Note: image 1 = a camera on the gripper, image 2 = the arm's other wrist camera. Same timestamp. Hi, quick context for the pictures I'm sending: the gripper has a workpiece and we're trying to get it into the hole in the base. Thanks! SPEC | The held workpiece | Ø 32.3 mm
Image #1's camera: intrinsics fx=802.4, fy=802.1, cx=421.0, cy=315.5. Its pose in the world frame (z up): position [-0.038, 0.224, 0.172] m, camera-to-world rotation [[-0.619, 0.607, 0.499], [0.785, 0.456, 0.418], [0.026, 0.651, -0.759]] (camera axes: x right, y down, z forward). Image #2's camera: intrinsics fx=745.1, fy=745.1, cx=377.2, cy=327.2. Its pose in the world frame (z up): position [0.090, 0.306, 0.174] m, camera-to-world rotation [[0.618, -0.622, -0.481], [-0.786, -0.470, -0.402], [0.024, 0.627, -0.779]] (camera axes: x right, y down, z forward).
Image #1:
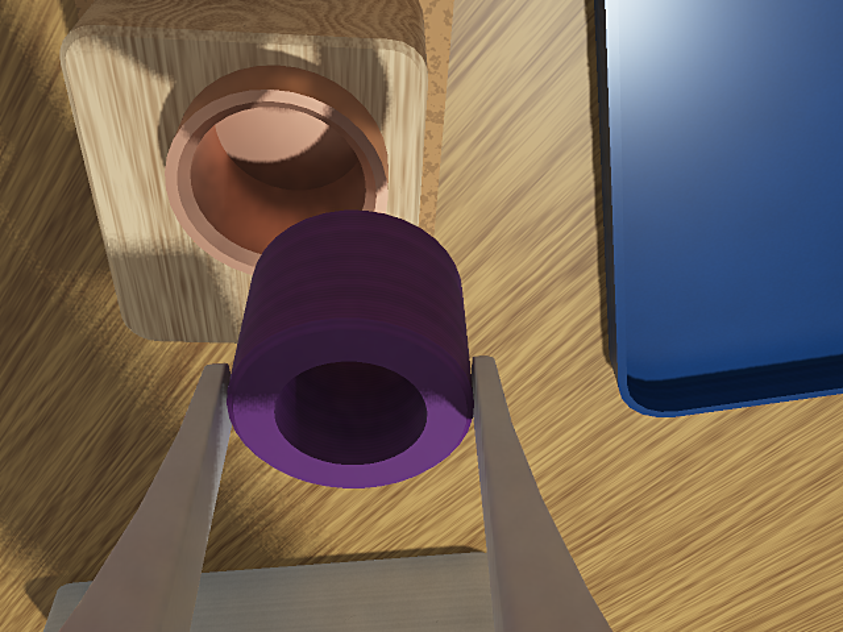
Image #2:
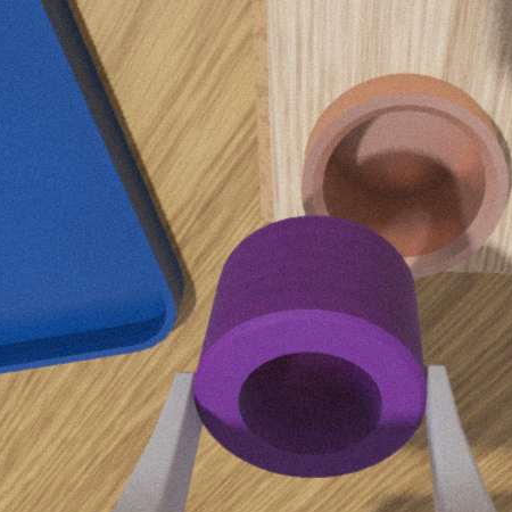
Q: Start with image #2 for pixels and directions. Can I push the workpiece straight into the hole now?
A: No. Move the workpiece 16 mm to the right and 1 mm toward the viewer. Then guide it straight in.
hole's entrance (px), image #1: (277, 193)
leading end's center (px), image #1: (357, 298)
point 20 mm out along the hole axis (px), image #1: (264, 257)
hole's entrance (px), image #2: (404, 194)
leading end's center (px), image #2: (317, 301)
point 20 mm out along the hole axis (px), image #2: (410, 249)
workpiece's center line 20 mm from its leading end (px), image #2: (312, 385)
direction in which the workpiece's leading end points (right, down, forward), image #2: [-0.02, -0.63, 0.78]
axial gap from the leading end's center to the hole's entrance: 33 mm
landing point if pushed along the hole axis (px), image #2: (324, 201)
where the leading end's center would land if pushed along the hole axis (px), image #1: (363, 185)
